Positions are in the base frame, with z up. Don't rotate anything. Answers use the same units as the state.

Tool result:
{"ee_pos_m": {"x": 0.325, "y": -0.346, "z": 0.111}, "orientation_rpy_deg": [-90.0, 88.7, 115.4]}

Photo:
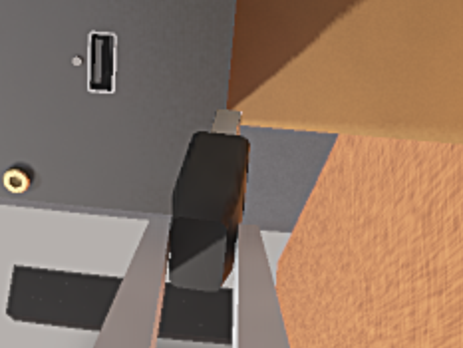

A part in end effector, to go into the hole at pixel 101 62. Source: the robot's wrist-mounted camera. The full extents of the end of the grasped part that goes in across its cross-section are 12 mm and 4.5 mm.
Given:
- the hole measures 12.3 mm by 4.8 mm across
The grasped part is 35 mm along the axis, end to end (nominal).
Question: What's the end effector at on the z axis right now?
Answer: 0.111
